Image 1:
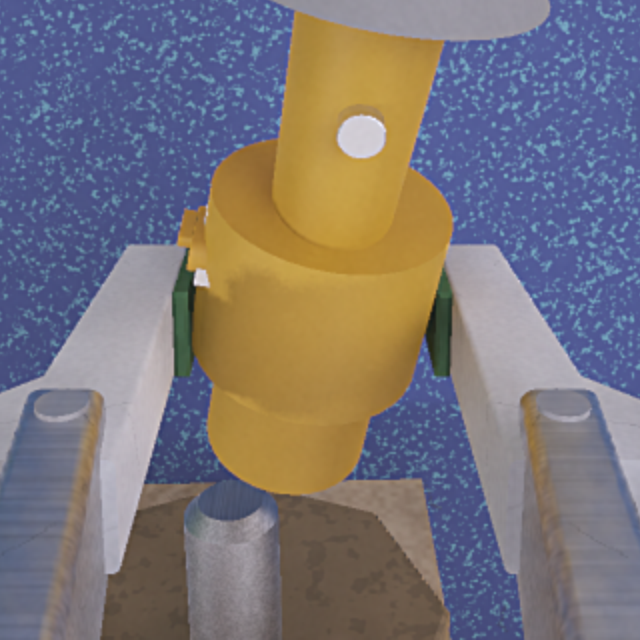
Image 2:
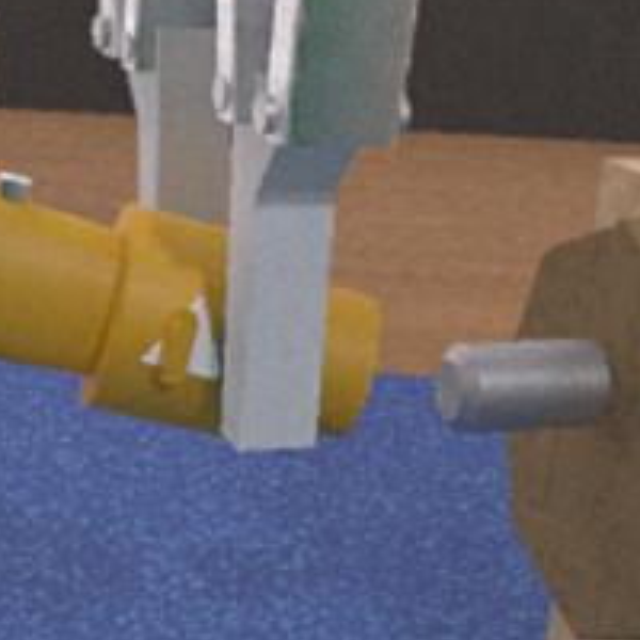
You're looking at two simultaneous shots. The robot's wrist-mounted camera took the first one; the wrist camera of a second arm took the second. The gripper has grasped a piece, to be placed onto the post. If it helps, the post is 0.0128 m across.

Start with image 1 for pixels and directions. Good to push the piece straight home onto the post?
Not yet. Swing the piece's tail end 10 degrees left and 14 degrees away from the camera, pivoting on its leading end. Move the piece 0.0075 m left and 0.0022 m away from the camera. Then guide it straight on.
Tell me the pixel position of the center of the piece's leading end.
[284, 431]
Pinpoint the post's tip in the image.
[230, 499]
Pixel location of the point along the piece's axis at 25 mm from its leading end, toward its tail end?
[316, 278]
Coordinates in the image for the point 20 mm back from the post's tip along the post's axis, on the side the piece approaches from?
[224, 364]
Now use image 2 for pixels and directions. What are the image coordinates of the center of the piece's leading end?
[356, 367]
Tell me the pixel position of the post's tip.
[447, 390]
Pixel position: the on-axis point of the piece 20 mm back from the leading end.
[221, 334]
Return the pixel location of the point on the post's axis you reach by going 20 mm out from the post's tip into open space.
[317, 397]
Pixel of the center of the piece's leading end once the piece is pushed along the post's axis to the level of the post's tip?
[426, 364]
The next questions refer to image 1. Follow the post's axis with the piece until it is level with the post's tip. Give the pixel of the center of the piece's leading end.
[287, 506]
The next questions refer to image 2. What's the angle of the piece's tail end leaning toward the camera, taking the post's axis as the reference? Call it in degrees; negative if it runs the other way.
-6
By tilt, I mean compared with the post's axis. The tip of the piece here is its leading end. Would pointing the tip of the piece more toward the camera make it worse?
Yes
